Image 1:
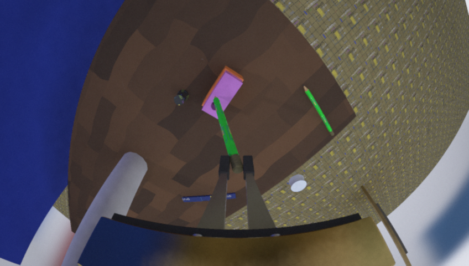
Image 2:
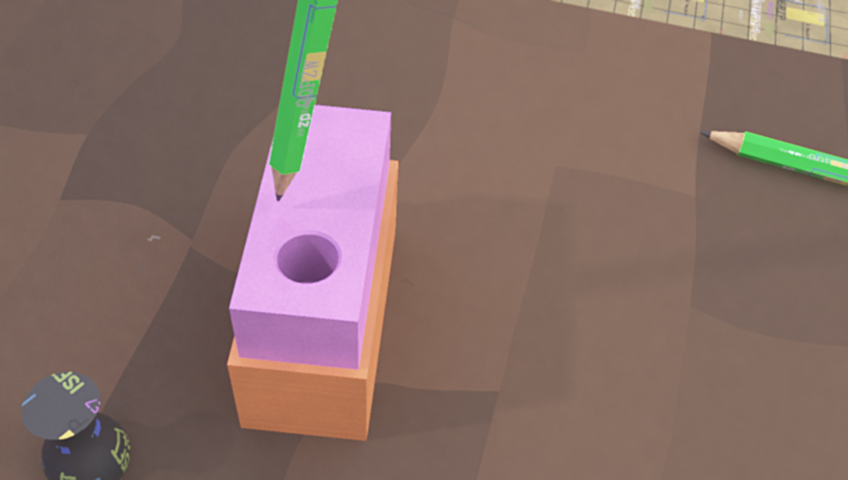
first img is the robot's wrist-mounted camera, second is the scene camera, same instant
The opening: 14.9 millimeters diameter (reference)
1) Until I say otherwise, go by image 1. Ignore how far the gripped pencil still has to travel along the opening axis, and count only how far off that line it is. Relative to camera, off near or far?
Near
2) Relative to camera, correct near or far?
Far
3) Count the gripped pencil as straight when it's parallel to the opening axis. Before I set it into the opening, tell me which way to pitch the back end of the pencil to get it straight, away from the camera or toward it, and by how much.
Toward the camera by 2°
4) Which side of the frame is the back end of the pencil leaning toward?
Right
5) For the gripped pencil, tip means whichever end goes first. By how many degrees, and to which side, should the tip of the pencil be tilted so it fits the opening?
11° to the right
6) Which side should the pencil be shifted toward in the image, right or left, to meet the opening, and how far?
Right, 4 mm
